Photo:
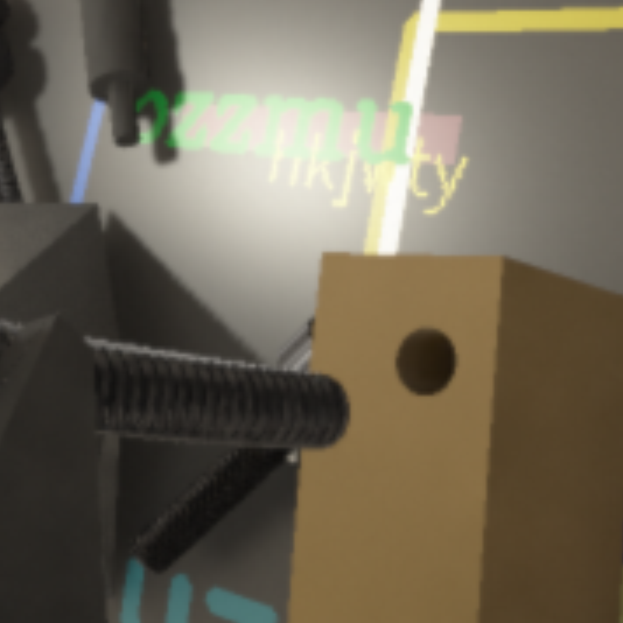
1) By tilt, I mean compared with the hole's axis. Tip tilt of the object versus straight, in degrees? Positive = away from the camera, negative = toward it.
-4°
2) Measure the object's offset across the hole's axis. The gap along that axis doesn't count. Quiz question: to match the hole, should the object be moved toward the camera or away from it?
Away from it
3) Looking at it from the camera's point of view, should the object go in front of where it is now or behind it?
behind
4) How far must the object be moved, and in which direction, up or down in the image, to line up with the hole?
7.1 mm up
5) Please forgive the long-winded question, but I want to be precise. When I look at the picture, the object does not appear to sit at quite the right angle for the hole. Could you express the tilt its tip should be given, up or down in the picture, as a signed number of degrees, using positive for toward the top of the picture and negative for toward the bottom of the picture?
-2°
